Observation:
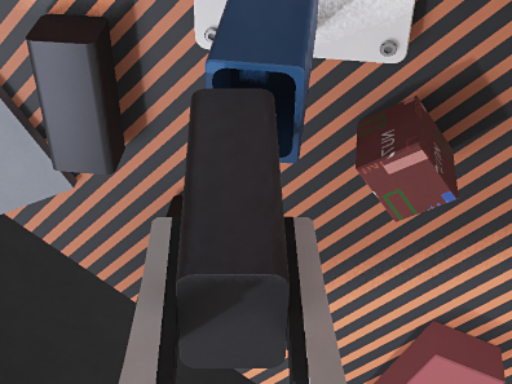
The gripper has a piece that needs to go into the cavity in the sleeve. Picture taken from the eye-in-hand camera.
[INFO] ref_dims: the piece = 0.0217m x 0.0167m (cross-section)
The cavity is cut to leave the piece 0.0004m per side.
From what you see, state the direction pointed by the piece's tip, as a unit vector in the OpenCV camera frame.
[0.00, -0.58, 0.81]
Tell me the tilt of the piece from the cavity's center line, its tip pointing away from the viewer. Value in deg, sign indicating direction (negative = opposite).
3
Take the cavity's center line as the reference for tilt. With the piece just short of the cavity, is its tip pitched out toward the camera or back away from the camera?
Back away from the camera
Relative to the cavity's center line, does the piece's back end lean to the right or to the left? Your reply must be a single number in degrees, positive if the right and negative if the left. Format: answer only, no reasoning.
8
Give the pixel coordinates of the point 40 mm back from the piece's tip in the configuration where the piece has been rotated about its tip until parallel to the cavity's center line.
(195, 278)
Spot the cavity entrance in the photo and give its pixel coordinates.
(253, 114)
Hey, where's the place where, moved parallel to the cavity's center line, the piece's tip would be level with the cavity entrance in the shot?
(238, 111)
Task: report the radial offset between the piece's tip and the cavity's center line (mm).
3 mm
